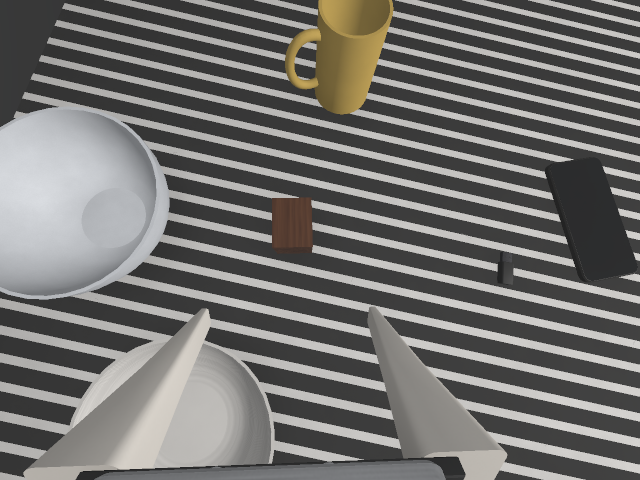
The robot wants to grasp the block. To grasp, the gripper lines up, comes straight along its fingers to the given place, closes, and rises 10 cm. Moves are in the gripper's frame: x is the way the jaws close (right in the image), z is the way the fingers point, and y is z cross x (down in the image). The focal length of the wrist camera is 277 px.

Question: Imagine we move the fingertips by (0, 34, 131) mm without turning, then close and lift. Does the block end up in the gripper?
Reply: No

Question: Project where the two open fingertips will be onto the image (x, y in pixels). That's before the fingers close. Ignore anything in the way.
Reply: (251, 258) and (341, 258)

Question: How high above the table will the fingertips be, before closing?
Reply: 19 mm

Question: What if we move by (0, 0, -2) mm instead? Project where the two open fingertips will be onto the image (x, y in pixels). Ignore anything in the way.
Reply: (208, 318) and (368, 316)

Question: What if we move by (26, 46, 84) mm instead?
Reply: (271, 293) and (372, 292)

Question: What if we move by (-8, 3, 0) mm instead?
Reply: (197, 319) and (355, 317)

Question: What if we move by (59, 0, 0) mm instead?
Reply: (305, 314) and (458, 312)

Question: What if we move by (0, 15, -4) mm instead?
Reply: (211, 338) and (366, 336)

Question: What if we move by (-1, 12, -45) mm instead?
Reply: (183, 398) and (382, 392)

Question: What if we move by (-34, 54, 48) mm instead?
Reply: (196, 326) and (312, 325)

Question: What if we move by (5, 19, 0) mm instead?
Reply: (222, 339) and (373, 336)
